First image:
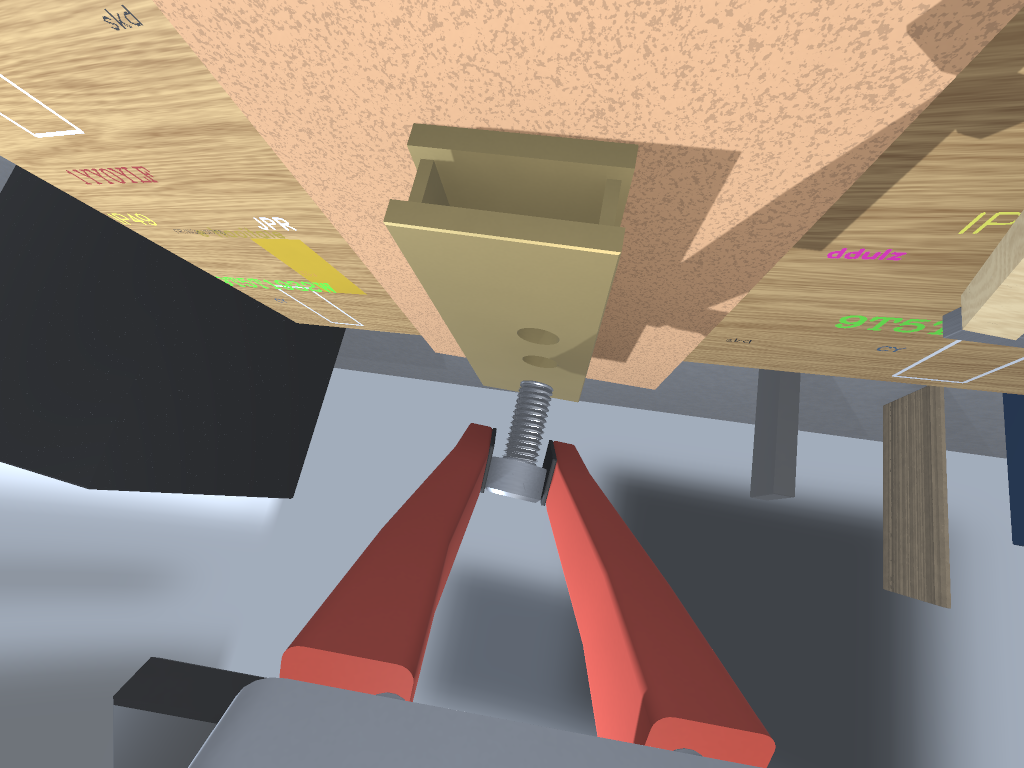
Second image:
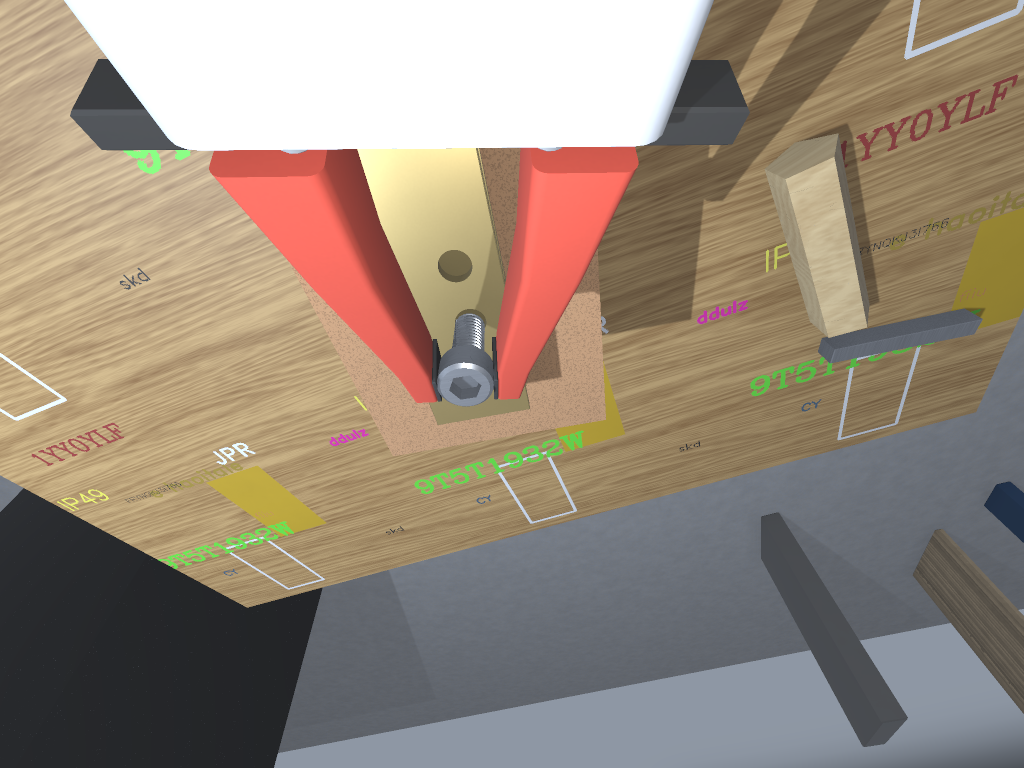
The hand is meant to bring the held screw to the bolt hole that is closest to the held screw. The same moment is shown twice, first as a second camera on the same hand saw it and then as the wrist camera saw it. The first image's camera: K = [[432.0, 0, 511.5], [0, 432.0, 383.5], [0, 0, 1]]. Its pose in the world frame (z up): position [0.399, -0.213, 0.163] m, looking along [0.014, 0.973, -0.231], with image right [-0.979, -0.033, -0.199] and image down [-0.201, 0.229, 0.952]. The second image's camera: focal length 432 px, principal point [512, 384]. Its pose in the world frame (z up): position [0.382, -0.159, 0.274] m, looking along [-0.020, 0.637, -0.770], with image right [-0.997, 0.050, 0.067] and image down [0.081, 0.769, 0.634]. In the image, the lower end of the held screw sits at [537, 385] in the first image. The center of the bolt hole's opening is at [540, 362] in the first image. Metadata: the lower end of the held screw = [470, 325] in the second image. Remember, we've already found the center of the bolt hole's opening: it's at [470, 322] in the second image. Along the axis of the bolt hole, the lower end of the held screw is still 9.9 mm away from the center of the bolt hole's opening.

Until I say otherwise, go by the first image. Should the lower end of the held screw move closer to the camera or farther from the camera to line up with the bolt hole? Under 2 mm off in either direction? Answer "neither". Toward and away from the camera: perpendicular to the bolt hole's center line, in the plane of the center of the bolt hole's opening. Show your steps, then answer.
The first image: tip at [537, 385], bolt hole at [540, 362]
The second image: tip at [470, 325], bolt hole at [470, 322]
Let g be the gap along the axis, d the offset away from the first image's camera, and s the offset to the right in the first image
s ≈ 0.5 mm
In the first image it looks 8.1 mm out along the axis: 0.96 g + 0.29 d = 8.1
In the second image it looks 1.2 mm out along the axis: 0.52 g + 0.84 d - 0.14 s = 1.2
Solving: g = 9.8 mm, d = -4.6 mm
Answer: Farther

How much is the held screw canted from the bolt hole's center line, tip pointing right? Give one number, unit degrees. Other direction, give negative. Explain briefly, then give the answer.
Tip at [537, 385]
30 mm back along its center line: [516, 472]
If it were straight, that would be at [520, 473]
The difference has a component of 3.2 px left
At about 3.07 px/mm, that's 3.2 / 3.07 = 1.0 mm
Its back end leans asin(1.0 / 30) = 2° that way, so its tip points right
Answer: +2

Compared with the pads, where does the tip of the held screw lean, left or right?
Right

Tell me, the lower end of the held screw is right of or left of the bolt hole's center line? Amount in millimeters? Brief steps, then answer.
Tip at [537, 385], bolt hole at [540, 362]
Gap along the axis ≈ 9.9 mm
Pushed straight in, it lands at [542, 358]
Its miss has a component of 1.4 px right
Scale that way ≈ 2.84 px/mm
Offset = 1.4 / 2.84 = 0.5 mm
Answer: 0.5 mm right
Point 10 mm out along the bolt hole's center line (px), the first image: [535, 388]
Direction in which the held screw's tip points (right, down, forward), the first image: [0.23, -0.94, 0.23]
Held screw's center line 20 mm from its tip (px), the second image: [467, 355]
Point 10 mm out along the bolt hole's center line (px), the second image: [470, 335]
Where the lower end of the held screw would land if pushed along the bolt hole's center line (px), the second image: [470, 313]
